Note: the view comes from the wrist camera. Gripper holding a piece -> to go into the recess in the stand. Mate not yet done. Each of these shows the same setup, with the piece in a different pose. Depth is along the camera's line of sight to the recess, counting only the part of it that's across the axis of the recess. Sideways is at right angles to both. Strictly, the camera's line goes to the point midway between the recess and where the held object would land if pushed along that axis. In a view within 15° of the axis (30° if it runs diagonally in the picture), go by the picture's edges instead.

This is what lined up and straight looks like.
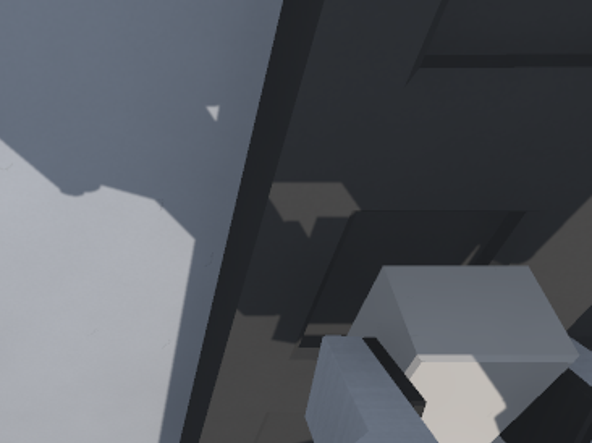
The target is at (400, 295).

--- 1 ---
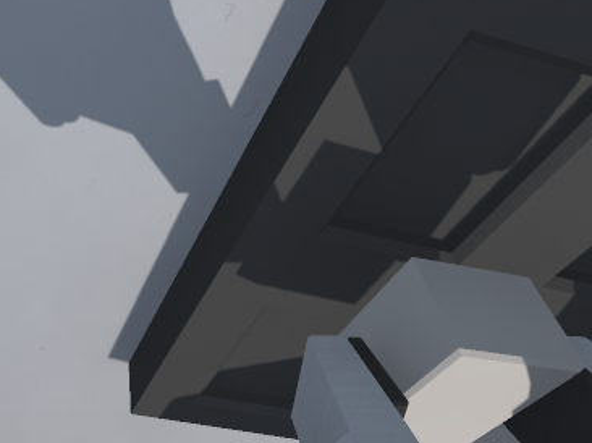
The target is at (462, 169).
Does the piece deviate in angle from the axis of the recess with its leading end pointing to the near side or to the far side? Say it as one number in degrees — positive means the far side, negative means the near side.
-3

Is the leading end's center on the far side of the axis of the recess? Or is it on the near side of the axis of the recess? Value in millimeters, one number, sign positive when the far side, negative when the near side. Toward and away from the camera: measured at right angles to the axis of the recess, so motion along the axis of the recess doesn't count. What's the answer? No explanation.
12

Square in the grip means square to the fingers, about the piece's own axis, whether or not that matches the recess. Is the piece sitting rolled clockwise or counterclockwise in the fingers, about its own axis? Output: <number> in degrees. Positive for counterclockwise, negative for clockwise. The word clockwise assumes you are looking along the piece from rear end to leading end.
-16
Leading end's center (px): (404, 325)
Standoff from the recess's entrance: 20 mm

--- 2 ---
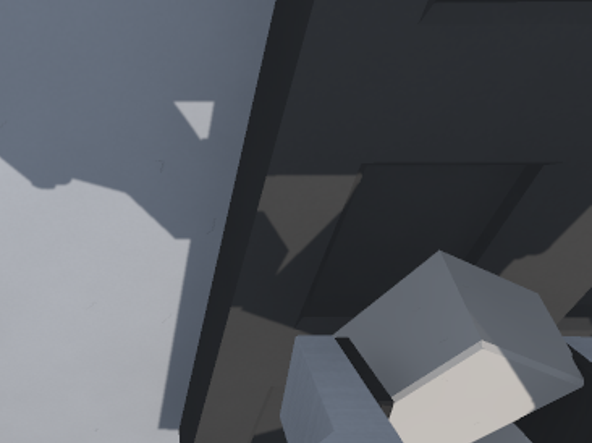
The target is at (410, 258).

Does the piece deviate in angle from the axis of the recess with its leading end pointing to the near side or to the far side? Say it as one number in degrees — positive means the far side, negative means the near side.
0

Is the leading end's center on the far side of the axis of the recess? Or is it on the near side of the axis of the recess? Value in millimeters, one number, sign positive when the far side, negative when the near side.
6

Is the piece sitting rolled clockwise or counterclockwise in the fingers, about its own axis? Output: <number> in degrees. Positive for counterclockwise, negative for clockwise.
-26
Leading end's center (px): (409, 326)
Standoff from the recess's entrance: 10 mm

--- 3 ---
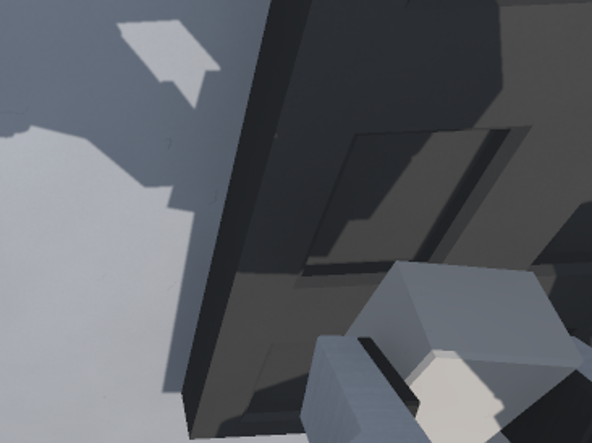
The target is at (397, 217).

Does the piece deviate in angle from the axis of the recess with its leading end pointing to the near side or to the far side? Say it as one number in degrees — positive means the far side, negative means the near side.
4

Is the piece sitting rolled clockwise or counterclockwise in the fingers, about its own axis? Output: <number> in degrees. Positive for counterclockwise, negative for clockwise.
-6
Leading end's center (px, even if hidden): (411, 326)
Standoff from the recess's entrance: 27 mm

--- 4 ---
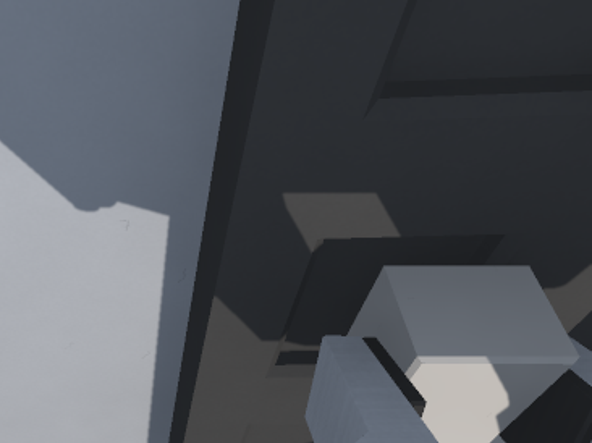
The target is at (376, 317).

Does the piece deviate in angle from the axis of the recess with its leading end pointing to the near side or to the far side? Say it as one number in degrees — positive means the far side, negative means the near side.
2

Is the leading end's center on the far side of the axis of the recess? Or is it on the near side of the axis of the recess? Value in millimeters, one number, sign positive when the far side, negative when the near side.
5

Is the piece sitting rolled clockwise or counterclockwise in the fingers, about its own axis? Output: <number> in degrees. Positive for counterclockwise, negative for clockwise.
0
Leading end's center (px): (413, 325)
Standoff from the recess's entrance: 1 mm

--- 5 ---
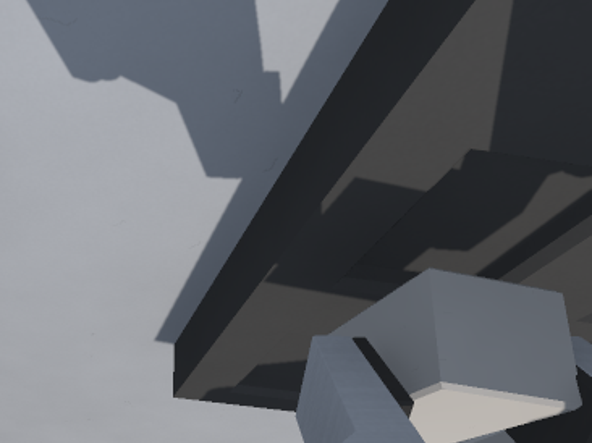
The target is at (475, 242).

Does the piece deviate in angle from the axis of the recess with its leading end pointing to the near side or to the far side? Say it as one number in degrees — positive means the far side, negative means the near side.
-2

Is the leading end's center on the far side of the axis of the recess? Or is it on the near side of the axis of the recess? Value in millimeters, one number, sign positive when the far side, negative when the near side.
2

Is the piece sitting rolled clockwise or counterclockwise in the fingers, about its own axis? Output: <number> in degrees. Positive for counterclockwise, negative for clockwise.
-11
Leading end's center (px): (424, 317)
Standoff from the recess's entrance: 12 mm
